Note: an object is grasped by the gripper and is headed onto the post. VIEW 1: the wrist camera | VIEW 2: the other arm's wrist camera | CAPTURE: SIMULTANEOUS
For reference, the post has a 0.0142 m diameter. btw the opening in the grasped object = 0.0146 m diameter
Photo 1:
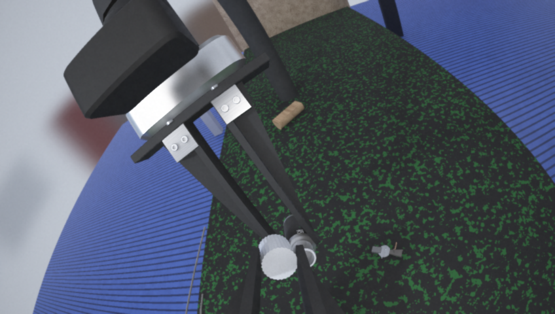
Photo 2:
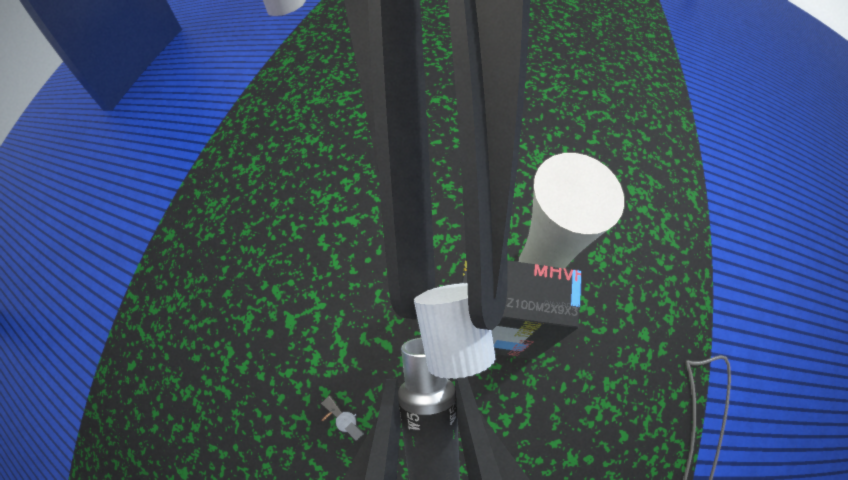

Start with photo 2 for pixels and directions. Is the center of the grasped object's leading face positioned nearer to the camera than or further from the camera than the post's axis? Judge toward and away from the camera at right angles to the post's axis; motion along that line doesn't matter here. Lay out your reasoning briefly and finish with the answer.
Photo 2: leading end at x=461, y=362, post at x=422, y=345
Photo 1: leading end at x=274, y=249, post at x=305, y=258
Let g be the gap along the axis, d the offset away from photo 2's camera, and s the offset to the right in photo 2
s ≈ 11.3 mm
In photo 2 it looks -5.7 mm out along the axis: 0.9 g + 0.43 d - 0.02 s = -5.7
In photo 1 it looks -10.9 mm out along the axis: 0.45 g + 0.85 d + 0.26 s = -10.9
Solving: g = 2.3 mm, d = -17.5 mm
So: nearer
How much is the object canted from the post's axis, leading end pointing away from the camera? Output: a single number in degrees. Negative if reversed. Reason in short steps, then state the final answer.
If it were straight, the object would be seen about 62° from end-on
It's seen about 65° from end-on
Its back end leans 65 - 62 = 3° further from the camera, so its leading end points nearer to the camera
So: -3
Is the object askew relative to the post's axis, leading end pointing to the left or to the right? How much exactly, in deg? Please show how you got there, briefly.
Leading end at x=461, y=362
20 mm back along its center line: x=449, y=295
If it were straight, that would be at x=458, y=295
The difference has a component of 8.5 px to the left
At about 3.75 px/mm, that's 8.5 / 3.75 = 2.3 mm
Its back end leans asin(2.3 / 20) = 7° that way, so its leading end points to the right
So: right, 7°
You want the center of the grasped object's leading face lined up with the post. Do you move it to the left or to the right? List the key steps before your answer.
Leading end at x=461, y=362, post at x=422, y=345
Gap along the axis ≈ 2.1 mm
Pushed straight on, it lands at x=461, y=368
Its miss has a component of 37.2 px to the right
Scale that way ≈ 3.29 px/mm
Offset = 37.2 / 3.29 = 11.3 mm
So: left
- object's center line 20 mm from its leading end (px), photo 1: x=279, y=263
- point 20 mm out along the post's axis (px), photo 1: x=309, y=274
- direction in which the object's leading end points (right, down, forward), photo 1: [-0.16, -0.03, 0.99]
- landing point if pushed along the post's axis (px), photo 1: x=274, y=247
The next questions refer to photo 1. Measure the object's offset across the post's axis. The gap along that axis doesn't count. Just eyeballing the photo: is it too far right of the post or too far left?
It's too far left.
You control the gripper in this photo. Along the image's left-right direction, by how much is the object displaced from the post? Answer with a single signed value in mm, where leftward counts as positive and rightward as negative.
+17.3 mm
